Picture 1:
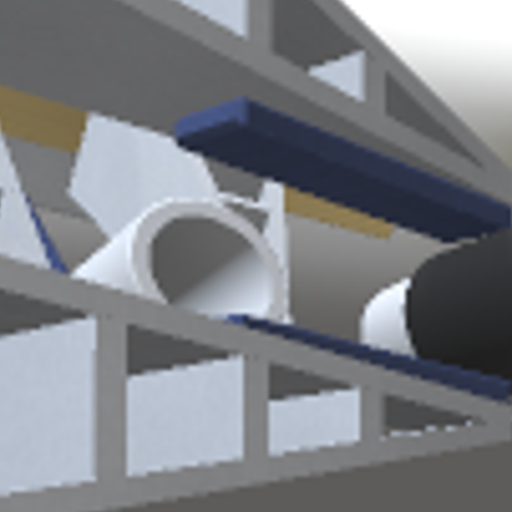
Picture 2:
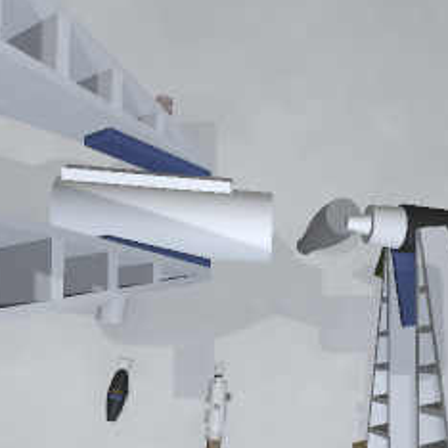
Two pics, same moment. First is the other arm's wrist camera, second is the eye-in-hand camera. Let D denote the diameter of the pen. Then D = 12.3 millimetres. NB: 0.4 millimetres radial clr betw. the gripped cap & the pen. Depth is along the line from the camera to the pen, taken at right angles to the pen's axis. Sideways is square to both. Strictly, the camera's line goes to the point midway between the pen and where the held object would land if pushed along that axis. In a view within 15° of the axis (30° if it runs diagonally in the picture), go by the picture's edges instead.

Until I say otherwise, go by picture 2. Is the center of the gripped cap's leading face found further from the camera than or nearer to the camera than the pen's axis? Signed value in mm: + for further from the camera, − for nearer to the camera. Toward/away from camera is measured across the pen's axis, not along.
-12.3
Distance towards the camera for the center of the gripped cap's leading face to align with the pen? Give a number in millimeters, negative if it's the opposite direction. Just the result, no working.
-12.3
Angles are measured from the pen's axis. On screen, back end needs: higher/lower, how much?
Higher, 2°
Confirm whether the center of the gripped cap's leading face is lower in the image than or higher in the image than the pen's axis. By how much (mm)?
3.8 mm lower
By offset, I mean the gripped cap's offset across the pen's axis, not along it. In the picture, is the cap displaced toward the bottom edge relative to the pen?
Yes
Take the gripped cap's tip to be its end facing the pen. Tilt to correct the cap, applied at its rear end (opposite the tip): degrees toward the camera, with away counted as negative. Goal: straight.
7°
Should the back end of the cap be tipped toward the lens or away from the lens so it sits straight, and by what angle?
Toward the lens, 7°
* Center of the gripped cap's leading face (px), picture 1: [212, 273]
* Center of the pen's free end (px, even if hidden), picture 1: [380, 351]
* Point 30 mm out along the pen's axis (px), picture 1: [247, 389]
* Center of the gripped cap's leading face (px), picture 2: [271, 228]
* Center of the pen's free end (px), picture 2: [346, 222]
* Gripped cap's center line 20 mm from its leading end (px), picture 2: [186, 222]
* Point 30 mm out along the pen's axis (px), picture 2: [238, 210]
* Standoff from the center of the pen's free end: 23.3 mm
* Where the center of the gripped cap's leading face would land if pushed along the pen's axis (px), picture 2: [359, 237]
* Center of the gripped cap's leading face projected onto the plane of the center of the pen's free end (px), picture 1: [315, 230]
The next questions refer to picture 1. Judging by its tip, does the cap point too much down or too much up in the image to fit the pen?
up
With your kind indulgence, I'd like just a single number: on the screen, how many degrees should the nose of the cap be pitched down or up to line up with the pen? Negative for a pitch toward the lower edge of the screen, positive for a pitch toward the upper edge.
-7°
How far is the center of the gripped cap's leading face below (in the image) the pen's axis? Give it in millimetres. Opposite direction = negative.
-12.9
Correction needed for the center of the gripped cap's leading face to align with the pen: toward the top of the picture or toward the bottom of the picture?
Down
